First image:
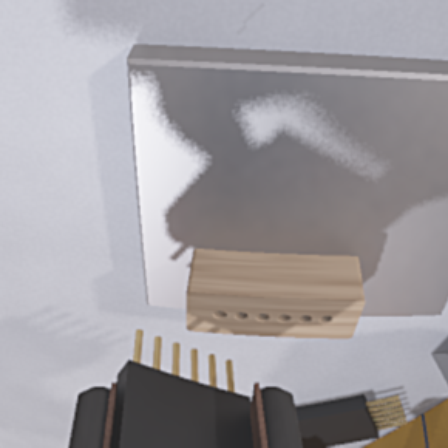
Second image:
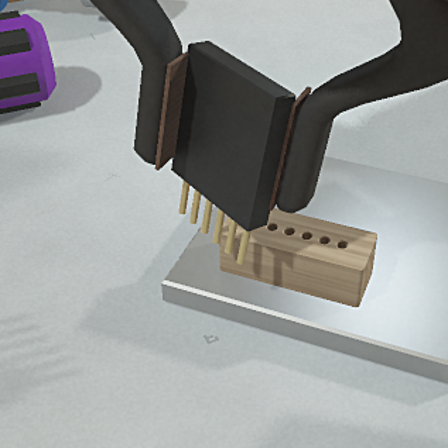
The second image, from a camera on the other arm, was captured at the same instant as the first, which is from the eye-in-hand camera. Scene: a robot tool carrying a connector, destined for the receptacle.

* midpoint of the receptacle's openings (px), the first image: (273, 318)
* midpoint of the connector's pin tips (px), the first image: (185, 347)
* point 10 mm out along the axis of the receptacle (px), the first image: (272, 369)
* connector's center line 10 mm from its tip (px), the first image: (185, 392)
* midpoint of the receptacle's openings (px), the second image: (297, 233)
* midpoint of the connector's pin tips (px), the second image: (210, 236)
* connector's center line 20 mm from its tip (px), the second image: (226, 143)
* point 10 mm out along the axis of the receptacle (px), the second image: (299, 191)
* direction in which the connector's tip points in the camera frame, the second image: [-0.18, 0.82, 0.54]
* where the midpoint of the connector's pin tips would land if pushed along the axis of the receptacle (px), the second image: (210, 242)
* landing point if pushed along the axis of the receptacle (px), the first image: (186, 340)
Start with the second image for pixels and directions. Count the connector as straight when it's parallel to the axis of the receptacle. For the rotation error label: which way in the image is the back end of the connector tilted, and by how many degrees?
Right, 10°
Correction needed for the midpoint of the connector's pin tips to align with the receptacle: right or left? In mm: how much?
16.4 mm right
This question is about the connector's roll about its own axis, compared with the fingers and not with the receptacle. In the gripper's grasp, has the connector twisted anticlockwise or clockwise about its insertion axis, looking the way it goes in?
Clockwise
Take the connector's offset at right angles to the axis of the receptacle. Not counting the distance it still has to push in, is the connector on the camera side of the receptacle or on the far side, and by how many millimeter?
On the camera side, 2.8 mm.
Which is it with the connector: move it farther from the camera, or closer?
Move it farther from the camera, 2.8 mm.
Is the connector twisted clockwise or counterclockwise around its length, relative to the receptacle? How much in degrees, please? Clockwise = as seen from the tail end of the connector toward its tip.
28 degrees clockwise
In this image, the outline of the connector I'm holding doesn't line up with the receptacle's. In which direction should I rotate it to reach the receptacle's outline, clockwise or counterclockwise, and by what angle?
Counterclockwise, 28°.
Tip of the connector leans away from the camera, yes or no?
No
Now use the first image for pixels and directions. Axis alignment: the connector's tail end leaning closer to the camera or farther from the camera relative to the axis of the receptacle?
closer
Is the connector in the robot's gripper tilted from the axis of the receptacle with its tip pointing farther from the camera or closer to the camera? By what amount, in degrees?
9 degrees farther
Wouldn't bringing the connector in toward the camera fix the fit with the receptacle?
Yes
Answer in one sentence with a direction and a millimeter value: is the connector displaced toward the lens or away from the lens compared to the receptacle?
It is displaced 8.6 mm away from the lens.
